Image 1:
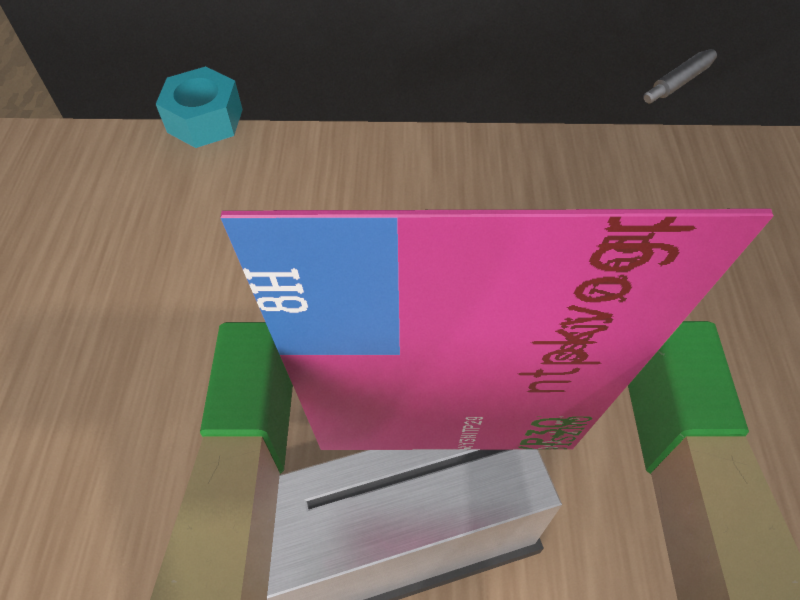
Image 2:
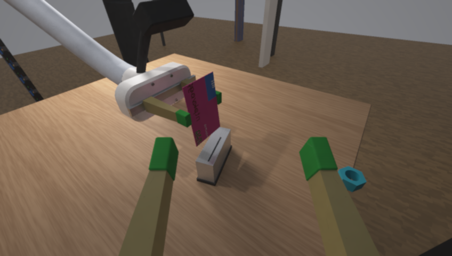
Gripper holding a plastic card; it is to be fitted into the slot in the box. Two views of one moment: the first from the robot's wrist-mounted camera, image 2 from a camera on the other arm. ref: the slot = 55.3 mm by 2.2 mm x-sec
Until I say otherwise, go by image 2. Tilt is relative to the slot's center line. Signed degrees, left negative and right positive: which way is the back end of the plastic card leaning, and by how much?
-4.2°
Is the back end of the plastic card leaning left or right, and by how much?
Left, 4.2°
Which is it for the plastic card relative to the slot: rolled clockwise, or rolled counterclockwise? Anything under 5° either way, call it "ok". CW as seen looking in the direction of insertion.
clockwise
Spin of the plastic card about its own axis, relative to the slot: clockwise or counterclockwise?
clockwise
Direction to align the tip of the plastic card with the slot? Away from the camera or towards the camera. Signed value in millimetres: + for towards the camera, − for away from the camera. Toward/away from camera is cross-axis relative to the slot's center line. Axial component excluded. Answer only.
-2
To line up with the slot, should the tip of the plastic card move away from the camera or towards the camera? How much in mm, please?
2 mm away
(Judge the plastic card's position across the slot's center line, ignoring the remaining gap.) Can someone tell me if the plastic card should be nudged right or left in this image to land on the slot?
It should be nudged right.
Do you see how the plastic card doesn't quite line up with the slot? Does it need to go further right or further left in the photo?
It needs to go further right.
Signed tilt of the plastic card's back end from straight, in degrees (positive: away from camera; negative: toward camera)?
+3.8°
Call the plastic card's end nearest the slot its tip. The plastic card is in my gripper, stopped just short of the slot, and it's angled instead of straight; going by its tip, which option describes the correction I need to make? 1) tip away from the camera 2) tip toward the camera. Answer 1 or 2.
1
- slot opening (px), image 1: [413, 473]
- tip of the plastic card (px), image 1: [446, 447]
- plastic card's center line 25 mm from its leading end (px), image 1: [454, 410]
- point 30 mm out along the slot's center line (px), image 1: [414, 427]
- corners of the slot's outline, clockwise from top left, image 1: [307, 500], [511, 439], [515, 447], [308, 508]
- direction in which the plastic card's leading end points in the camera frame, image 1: [0.01, 0.47, 0.88]
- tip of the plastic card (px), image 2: [209, 136]
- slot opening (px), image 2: [214, 148]
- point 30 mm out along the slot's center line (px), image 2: [213, 133]
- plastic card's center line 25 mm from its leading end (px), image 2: [206, 121]
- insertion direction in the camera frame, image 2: [0.02, 0.77, 0.64]
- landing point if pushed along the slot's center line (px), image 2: [210, 149]
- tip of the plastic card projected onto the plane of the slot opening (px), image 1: [440, 488]
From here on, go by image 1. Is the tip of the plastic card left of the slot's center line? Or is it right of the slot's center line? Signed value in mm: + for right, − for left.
7
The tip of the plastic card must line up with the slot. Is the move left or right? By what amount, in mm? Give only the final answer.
7 mm left
